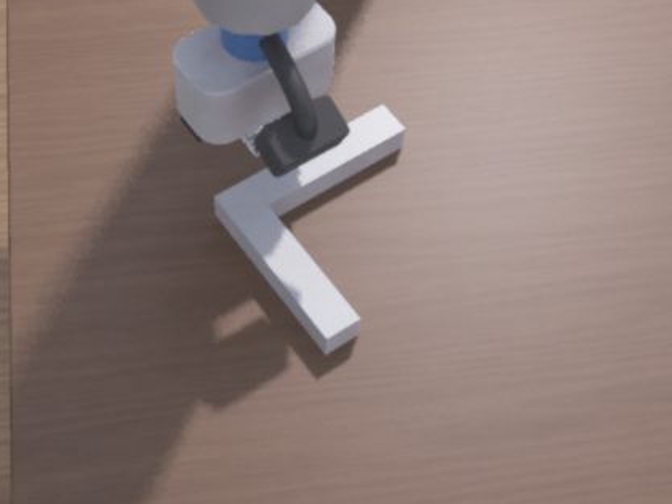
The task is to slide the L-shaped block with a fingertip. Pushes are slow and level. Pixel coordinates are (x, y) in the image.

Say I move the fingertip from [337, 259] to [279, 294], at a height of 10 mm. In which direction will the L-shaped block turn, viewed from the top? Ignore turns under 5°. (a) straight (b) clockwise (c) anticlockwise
b
